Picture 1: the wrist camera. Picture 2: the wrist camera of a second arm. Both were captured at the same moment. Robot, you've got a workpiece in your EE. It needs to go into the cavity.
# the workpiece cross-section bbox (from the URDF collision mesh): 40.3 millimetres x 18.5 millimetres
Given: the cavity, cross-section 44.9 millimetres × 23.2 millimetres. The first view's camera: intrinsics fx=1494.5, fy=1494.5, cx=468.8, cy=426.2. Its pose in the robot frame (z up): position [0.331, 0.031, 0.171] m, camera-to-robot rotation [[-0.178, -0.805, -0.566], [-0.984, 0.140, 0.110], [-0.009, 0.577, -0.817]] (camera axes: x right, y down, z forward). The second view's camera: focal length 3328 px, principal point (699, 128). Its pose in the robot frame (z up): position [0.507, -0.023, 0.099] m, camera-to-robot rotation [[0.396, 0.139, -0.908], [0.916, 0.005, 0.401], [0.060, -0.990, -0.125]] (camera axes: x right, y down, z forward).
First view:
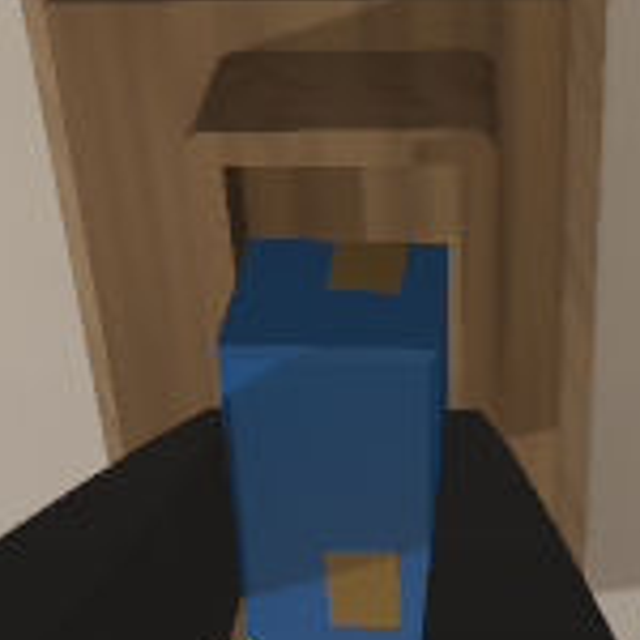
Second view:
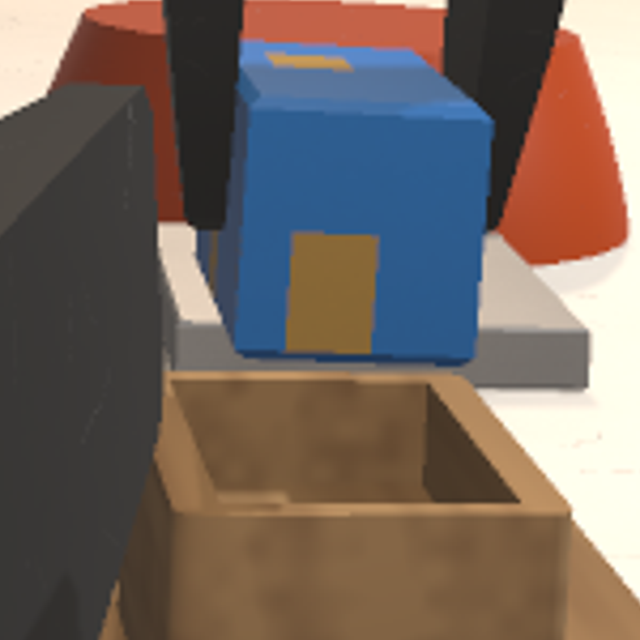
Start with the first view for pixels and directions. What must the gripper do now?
It's lined up and straight, so slide it straight in.
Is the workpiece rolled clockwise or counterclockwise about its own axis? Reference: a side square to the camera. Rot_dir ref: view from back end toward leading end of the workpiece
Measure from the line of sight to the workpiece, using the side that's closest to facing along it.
counterclockwise
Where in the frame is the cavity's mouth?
(353, 359)
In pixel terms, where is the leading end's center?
(357, 414)
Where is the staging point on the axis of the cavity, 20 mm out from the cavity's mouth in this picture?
(338, 472)
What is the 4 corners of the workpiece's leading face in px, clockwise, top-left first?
(260, 242), (439, 246), (441, 562), (286, 558)
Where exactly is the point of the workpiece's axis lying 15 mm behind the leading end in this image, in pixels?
(342, 506)
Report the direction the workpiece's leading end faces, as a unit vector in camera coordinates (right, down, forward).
[0.03, -0.58, 0.82]
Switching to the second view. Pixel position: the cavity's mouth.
(333, 436)
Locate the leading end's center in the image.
(325, 315)
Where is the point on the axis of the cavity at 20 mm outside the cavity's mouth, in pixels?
(344, 198)
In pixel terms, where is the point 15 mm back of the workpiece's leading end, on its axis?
(337, 134)
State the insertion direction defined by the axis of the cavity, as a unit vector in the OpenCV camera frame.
[-0.06, 0.99, 0.13]
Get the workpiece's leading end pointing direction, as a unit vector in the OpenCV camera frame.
[-0.08, 0.99, 0.12]
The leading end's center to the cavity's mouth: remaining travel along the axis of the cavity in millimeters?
10.2 mm
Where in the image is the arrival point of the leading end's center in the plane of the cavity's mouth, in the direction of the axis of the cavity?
(319, 436)
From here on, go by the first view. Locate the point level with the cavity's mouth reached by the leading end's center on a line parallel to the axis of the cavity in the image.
(364, 359)
